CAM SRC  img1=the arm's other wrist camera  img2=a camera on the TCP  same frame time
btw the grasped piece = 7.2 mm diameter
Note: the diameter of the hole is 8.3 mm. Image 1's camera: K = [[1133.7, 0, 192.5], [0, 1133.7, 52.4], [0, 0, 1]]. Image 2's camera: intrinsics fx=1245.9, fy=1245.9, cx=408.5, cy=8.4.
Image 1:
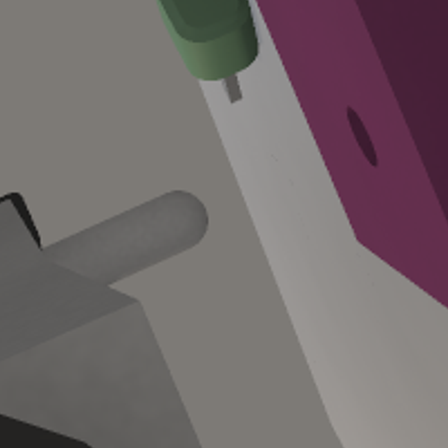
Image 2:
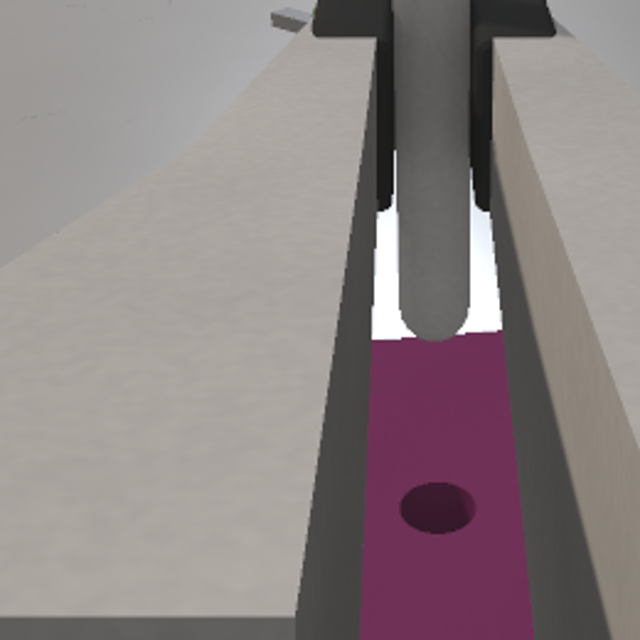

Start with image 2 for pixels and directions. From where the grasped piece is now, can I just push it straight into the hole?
Yes. It's lined up and straight, so push it straight in.
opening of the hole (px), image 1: (361, 136)
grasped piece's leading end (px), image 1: (205, 208)
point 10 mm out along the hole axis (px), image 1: (288, 169)
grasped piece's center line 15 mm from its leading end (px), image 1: (90, 259)
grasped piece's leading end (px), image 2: (434, 335)
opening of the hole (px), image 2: (437, 507)
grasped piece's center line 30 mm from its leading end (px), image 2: (431, 58)
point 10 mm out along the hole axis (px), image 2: (436, 427)
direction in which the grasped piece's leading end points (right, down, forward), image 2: [0.02, 0.96, 0.29]
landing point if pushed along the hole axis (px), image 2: (437, 509)
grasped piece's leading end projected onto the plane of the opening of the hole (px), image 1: (362, 137)
